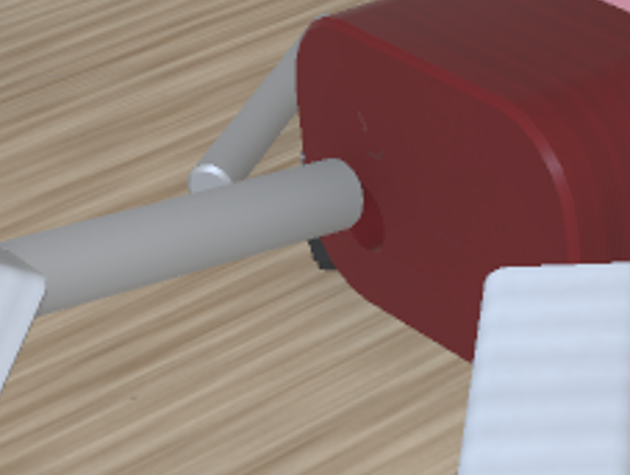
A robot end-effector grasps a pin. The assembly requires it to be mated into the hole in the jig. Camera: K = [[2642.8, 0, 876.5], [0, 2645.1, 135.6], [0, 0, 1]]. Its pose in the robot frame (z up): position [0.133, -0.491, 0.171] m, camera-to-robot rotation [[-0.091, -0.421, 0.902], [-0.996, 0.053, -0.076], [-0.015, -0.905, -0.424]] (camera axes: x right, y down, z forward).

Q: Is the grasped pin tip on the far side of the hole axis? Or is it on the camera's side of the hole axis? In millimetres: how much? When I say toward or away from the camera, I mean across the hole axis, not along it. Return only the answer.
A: 1 mm to the camera's side

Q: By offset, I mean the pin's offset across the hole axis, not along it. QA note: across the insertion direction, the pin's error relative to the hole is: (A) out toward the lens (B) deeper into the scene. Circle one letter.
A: A

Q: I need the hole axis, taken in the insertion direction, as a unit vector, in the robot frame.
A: [0.62, -0.79, 0.00]

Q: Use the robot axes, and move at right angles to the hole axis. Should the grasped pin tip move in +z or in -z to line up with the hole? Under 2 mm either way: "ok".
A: -z

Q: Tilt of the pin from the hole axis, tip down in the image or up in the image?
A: down

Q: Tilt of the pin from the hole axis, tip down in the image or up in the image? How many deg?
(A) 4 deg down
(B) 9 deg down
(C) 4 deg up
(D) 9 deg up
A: A

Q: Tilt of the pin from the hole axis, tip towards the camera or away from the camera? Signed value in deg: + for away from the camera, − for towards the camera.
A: +16

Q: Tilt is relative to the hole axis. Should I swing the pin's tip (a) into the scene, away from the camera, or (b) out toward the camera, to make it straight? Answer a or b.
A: b

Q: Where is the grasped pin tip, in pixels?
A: (342, 192)

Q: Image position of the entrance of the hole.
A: (363, 216)

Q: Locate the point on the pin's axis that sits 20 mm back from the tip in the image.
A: (178, 236)

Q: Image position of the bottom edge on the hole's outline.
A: (376, 251)

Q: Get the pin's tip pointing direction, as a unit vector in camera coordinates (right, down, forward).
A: [0.56, -0.18, 0.81]

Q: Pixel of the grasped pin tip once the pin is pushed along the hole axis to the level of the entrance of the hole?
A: (358, 186)
